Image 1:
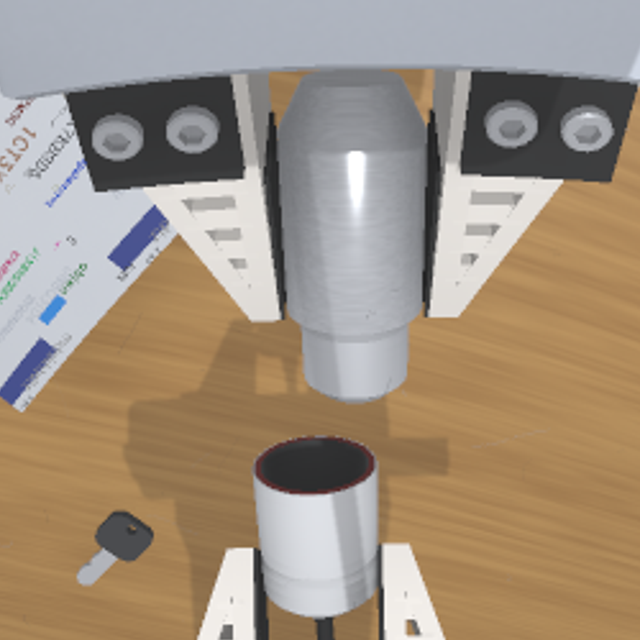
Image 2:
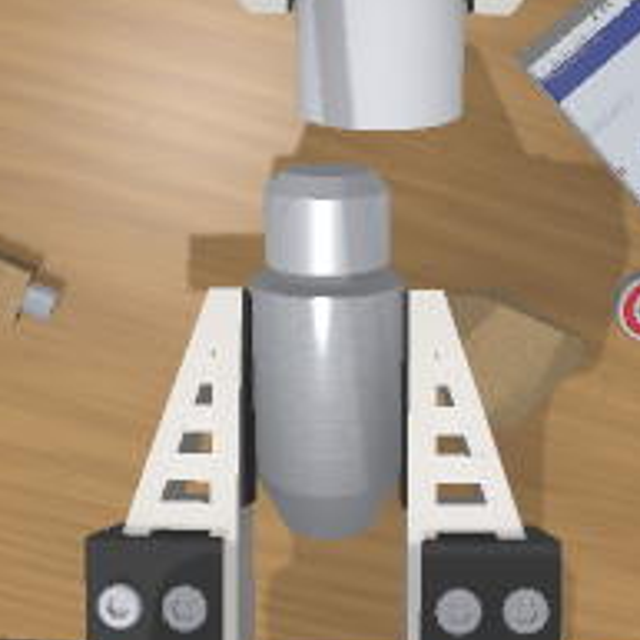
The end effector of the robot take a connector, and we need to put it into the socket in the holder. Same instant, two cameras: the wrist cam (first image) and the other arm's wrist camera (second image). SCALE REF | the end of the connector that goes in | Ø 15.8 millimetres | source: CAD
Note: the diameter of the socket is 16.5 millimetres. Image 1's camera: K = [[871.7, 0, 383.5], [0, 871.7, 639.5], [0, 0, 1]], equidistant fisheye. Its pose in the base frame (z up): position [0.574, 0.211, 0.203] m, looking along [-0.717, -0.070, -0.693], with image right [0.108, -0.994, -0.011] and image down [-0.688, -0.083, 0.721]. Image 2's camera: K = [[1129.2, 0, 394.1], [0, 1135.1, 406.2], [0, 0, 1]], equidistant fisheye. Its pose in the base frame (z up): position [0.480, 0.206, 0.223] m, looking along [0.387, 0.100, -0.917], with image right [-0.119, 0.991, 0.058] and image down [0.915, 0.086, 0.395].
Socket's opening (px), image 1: (314, 463)
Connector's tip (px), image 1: (355, 383)
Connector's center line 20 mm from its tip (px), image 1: (353, 266)
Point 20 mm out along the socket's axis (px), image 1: (308, 341)
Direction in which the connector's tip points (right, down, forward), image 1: [0.00, 0.66, 0.75]
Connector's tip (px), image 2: (326, 169)
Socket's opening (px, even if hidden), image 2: (379, 109)
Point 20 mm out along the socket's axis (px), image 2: (378, 270)
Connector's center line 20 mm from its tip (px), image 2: (327, 323)
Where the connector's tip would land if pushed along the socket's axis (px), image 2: (326, 93)
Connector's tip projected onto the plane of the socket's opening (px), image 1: (357, 439)
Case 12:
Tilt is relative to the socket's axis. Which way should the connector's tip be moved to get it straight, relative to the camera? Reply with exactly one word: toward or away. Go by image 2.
toward
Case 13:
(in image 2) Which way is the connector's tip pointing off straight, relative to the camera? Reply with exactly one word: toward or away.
away
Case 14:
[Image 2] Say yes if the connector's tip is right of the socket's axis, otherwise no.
No
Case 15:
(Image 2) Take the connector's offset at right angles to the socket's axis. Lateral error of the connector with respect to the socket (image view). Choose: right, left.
Left
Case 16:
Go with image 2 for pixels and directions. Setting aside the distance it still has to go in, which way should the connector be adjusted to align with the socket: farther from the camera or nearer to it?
Nearer
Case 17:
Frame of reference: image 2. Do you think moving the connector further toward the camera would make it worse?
No
